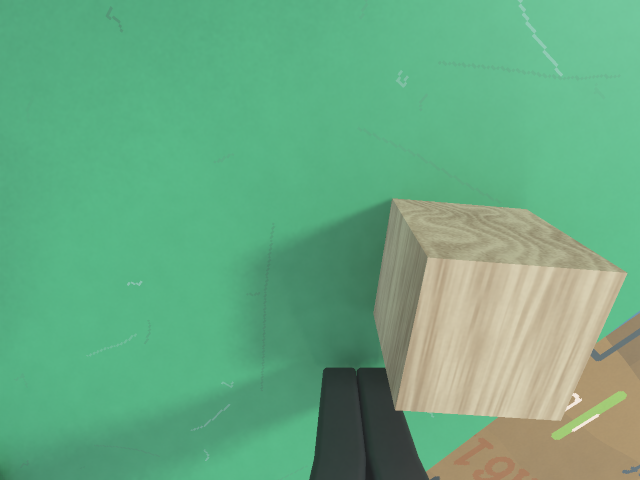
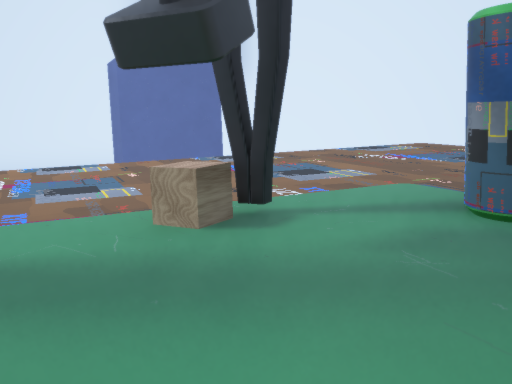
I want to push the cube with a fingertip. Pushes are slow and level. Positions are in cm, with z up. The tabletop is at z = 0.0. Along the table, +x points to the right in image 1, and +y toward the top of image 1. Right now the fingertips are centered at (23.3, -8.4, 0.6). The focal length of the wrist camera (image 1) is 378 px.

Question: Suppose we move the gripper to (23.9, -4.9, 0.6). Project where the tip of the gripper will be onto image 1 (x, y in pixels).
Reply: (385, 271)

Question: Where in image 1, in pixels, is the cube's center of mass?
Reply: (468, 298)

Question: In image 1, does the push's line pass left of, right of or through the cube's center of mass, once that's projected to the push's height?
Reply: Left of it

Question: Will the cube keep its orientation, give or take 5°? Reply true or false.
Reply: false

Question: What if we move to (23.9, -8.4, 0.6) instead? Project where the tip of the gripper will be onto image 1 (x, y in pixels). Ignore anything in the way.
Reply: (378, 385)

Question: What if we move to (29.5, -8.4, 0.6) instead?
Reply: (580, 385)

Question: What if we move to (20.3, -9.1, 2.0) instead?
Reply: (240, 448)
